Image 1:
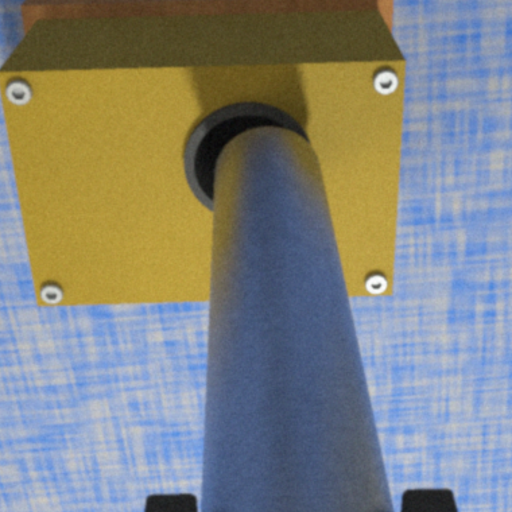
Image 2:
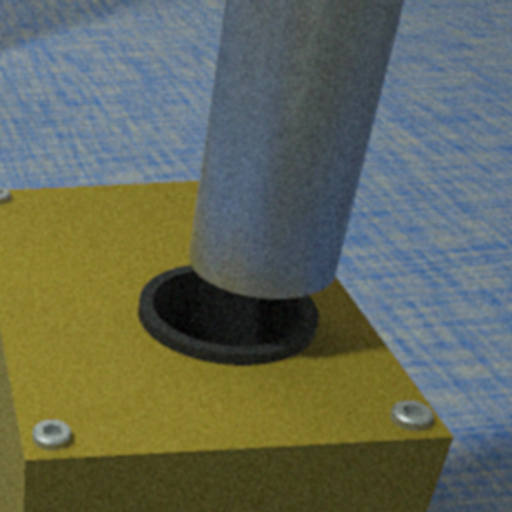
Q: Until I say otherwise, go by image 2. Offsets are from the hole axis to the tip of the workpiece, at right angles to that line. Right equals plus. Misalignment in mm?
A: 5.0 mm

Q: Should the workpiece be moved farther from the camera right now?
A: Yes

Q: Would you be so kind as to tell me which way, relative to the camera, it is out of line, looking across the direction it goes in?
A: Toward the camera
